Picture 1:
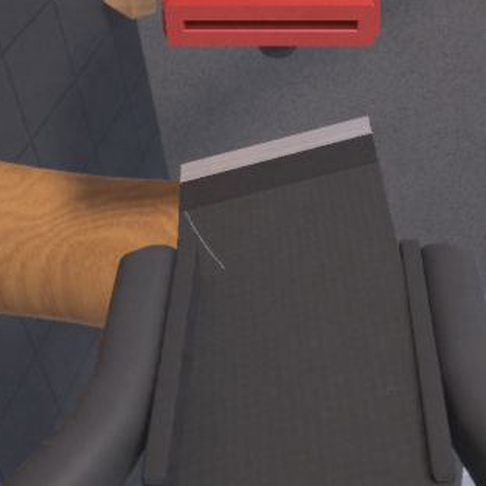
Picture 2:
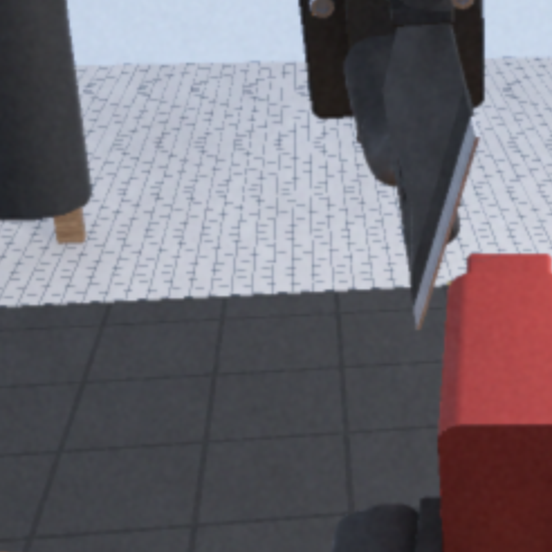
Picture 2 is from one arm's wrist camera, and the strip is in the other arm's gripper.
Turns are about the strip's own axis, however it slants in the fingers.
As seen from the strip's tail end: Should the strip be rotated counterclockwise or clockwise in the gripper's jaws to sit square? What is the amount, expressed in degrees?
15.2° clockwise
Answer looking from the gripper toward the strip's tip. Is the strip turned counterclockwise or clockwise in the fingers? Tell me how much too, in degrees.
15.2° counterclockwise
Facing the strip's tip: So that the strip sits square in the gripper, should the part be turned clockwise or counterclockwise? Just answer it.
Counterclockwise
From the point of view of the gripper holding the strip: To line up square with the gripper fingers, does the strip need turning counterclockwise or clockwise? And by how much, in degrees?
15.2° clockwise
